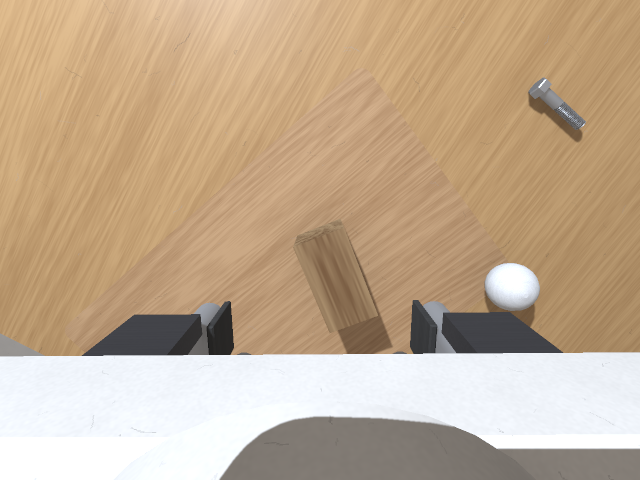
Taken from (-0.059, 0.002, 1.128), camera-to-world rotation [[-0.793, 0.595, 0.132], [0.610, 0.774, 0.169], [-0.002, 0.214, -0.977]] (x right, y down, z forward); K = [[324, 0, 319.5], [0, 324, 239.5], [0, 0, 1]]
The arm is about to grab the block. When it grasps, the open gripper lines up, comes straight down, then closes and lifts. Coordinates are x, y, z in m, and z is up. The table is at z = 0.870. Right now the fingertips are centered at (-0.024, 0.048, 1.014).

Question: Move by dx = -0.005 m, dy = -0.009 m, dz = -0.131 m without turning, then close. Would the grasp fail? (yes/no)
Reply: no
